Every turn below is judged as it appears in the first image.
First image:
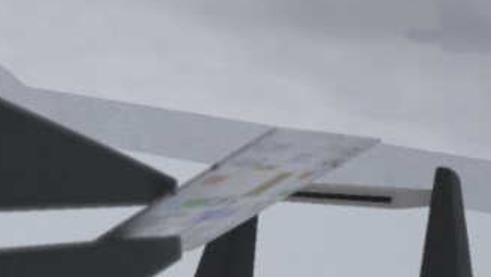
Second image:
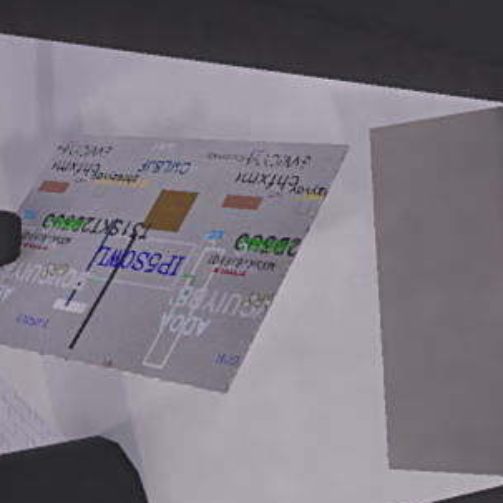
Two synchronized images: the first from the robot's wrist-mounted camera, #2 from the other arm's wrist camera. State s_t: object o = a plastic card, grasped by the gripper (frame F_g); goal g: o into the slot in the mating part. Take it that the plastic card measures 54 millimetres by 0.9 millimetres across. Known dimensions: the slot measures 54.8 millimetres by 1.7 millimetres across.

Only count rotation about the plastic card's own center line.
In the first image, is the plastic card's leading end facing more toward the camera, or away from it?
away
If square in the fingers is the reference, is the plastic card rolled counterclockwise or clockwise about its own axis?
counterclockwise
